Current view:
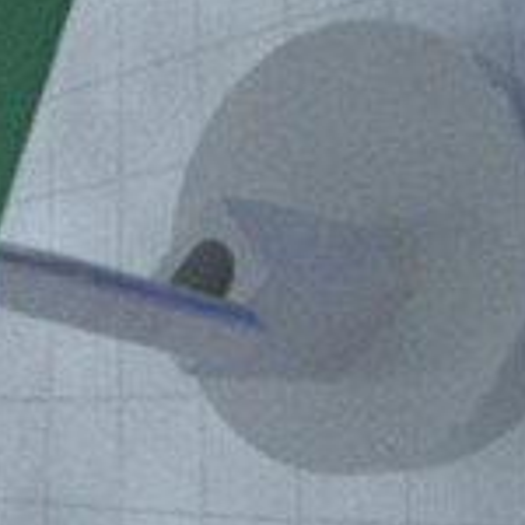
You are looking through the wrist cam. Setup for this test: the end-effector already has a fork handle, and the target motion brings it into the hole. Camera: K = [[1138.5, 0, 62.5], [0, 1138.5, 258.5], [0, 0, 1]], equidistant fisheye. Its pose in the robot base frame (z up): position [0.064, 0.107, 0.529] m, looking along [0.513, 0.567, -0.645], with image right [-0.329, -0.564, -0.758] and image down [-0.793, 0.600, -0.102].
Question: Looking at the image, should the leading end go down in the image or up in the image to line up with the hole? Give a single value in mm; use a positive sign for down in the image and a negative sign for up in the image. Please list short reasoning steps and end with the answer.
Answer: Leading end at (256, 342), hole at (198, 284)
Gap along the axis ≈ 2.7 mm
Pushed straight in, it lands at (267, 342)
Its miss has a component of 50.6 px down in the image
Scale that way ≈ 6.38 px/mm
Offset = 50.6 / 6.38 = 7.9 mm
=> -7.9
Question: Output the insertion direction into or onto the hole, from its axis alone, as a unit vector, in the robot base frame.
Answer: [0.00, 0.00, -1.00]
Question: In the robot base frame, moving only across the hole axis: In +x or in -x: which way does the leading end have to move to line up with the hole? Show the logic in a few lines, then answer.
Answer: Move down in the image ≈ -7.9 mm, along [-0.77, 0.64, 0.00]
Move away from the camera ≈ 15.6 mm, along [0.64, 0.77, 0.00]
x: -7.9 × -0.77 + 15.6 × 0.64 = 16.1 mm
=> +x
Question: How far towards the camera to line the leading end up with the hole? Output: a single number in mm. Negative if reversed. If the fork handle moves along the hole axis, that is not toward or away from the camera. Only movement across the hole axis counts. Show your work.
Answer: Leading end at (256, 342), hole at (198, 284)
Gap along the axis ≈ 2.7 mm
Pushed straight in, it lands at (267, 342)
Its miss has a component of 74.5 px towards the camera
Scale that way ≈ 4.79 px/mm
Offset = 74.5 / 4.79 = 15.6 mm
=> -15.6
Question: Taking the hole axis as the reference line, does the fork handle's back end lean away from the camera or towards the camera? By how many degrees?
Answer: away, 17°
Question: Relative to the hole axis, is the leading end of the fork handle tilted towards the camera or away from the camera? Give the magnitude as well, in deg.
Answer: towards, 17°
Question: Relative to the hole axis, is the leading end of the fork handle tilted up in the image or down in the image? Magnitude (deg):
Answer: down, 8°
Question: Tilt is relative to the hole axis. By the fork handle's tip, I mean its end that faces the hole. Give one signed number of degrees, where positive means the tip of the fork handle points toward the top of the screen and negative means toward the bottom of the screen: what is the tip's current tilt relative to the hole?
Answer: -8
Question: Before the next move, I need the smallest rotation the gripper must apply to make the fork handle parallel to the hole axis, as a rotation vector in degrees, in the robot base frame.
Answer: [8, -17, 0]
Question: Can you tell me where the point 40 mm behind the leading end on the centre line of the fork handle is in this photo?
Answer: (14, 277)
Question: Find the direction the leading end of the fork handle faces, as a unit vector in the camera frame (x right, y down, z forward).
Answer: [0.89, 0.25, 0.38]
